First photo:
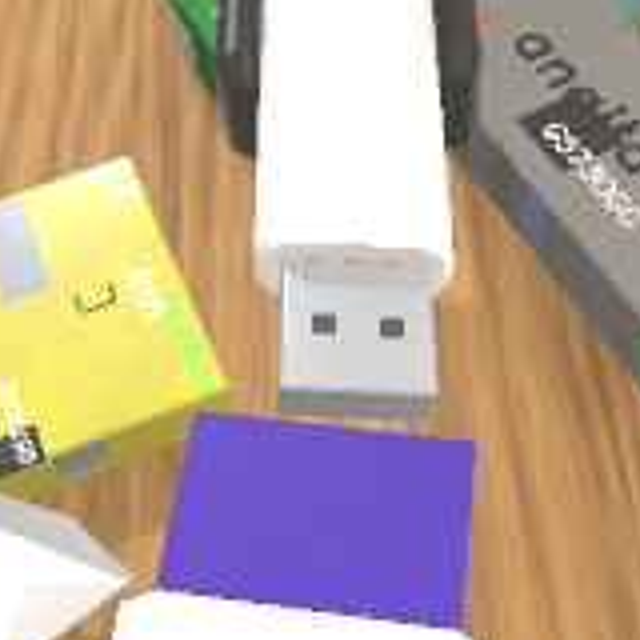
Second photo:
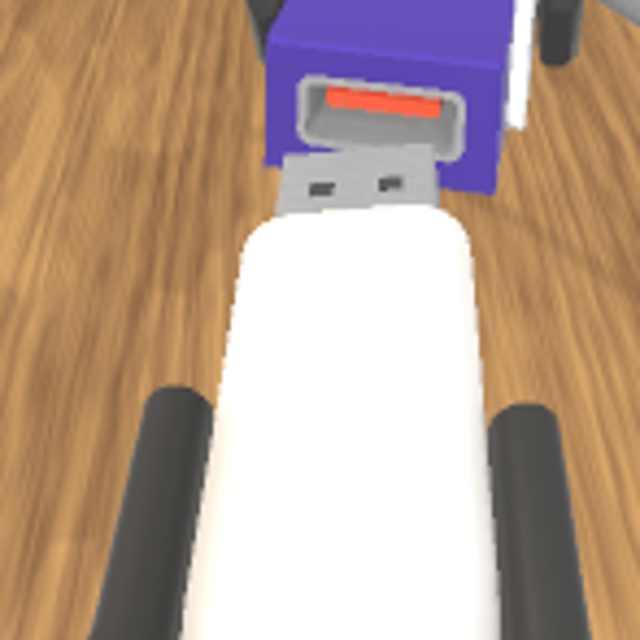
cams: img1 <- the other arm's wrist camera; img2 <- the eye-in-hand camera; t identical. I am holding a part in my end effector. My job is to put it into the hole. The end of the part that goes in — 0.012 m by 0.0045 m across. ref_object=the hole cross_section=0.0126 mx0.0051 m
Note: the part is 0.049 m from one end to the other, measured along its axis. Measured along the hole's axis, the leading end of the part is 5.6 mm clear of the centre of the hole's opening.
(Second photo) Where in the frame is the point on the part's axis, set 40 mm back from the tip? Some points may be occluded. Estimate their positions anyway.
(344,570)

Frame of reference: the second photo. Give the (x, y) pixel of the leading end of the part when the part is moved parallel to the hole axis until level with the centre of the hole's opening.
(372,137)

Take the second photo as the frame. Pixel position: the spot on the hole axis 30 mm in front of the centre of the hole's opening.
(305,344)

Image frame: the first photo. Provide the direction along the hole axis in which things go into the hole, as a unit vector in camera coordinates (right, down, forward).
[-0.16, 0.77, -0.62]

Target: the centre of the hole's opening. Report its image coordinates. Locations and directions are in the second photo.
(380,118)

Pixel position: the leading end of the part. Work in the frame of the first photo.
(356,406)

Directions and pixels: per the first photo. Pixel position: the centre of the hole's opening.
(337,461)

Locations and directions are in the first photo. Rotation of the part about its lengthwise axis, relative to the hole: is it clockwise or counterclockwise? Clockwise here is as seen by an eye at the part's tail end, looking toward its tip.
Counterclockwise

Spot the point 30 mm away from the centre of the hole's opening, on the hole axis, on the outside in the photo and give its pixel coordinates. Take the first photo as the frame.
(385,141)

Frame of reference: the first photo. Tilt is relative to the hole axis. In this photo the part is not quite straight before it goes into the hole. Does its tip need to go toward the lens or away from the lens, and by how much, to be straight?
Away from the lens, 2°

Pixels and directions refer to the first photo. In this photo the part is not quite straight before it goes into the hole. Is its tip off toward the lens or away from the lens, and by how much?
Toward the lens, 2°

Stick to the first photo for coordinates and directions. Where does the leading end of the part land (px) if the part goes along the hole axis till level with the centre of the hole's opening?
(346,473)

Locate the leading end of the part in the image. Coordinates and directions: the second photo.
(361,172)

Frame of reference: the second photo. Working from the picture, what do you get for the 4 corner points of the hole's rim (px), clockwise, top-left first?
(307,82), (457,100), (453,155), (305,136)

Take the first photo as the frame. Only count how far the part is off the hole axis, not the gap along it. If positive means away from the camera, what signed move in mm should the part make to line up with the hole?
-1.8 mm

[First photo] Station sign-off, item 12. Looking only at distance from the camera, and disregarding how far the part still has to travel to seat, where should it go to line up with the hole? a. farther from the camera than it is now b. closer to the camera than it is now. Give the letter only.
b

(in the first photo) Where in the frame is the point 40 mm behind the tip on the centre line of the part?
(347,29)

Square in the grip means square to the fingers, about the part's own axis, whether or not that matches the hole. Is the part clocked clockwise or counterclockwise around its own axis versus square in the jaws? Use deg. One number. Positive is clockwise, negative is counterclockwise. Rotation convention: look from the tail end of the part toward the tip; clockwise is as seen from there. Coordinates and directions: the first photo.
-9

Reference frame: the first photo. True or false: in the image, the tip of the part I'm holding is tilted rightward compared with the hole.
True

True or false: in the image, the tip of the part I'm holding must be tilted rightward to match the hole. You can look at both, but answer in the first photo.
False

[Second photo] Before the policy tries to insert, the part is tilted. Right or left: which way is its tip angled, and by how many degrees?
Left, 9 degrees

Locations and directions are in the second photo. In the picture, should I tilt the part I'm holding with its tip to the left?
No

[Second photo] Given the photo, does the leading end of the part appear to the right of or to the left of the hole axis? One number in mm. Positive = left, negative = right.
0.1

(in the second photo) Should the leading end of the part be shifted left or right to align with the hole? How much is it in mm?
Right, 0.1 mm
